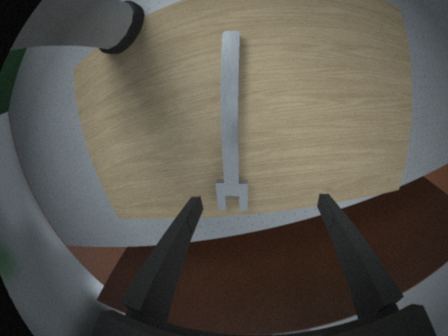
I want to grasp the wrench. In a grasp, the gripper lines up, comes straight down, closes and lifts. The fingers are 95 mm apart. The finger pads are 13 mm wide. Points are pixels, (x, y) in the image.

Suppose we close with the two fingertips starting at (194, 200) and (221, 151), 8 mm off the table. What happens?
A finger hits the wrench on the way in.
